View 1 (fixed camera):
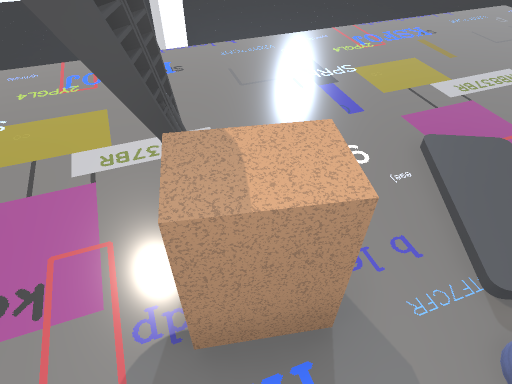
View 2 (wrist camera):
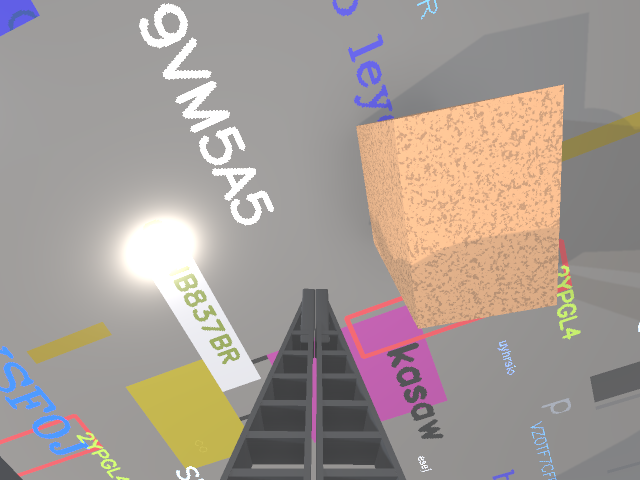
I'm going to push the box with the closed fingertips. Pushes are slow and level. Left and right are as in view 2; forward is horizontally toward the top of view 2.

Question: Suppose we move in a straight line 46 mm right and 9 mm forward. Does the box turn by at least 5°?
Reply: Yes.
